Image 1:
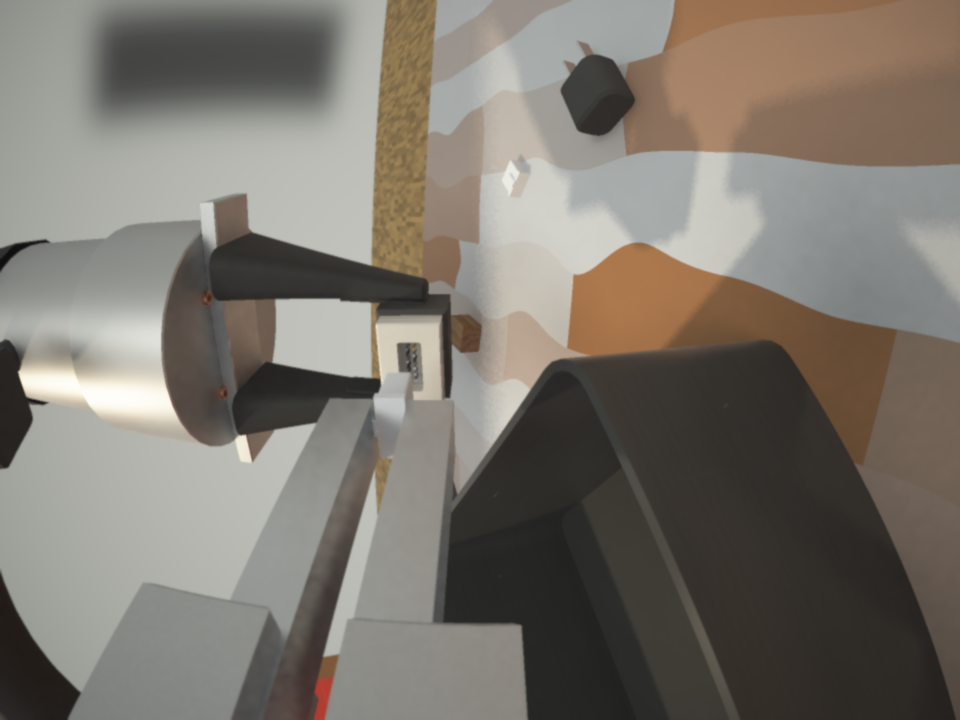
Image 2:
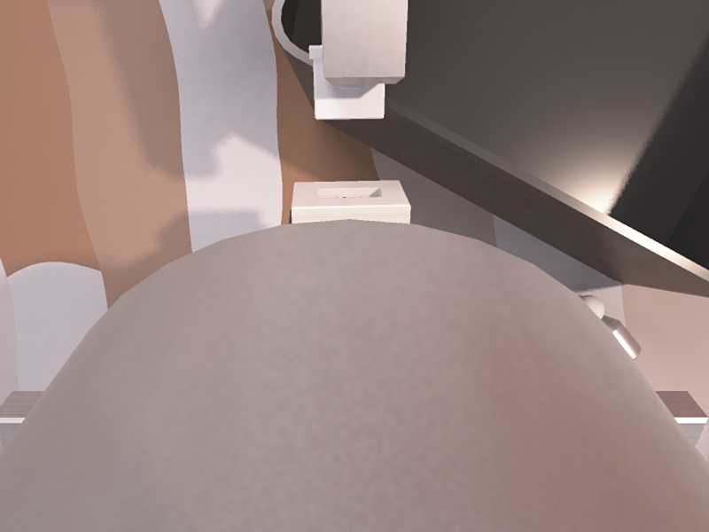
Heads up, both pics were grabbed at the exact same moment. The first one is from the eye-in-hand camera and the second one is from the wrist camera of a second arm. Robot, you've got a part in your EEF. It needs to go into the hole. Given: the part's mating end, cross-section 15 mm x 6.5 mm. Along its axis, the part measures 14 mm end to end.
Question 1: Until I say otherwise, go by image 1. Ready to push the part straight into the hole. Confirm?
Yes. It's lined up and straight, so push it straight in.
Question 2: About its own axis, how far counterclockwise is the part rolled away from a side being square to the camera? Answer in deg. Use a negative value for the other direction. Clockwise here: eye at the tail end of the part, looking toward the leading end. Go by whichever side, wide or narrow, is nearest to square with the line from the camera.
19
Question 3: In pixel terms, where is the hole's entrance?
(410, 367)
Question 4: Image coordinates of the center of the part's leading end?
(401, 398)
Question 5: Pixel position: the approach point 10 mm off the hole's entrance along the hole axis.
(405, 383)
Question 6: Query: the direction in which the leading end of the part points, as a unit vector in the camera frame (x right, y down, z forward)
[0.00, -0.41, 0.91]
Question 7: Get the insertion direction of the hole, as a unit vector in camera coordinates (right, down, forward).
[0.00, -0.41, 0.91]
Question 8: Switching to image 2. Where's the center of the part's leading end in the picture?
(348, 116)
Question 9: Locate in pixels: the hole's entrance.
(349, 192)
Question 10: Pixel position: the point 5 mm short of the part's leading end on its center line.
(348, 92)
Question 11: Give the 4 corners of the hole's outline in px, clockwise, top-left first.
(316, 188), (379, 187), (383, 196), (316, 198)
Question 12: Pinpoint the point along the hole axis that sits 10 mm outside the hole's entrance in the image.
(348, 150)
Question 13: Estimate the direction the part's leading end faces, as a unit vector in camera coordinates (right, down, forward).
[0.00, 0.89, 0.45]
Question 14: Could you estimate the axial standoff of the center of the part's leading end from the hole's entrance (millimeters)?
18 mm
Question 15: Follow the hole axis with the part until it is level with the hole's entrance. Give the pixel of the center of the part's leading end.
(349, 192)
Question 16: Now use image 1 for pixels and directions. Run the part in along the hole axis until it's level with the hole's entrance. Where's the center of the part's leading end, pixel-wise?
(410, 367)
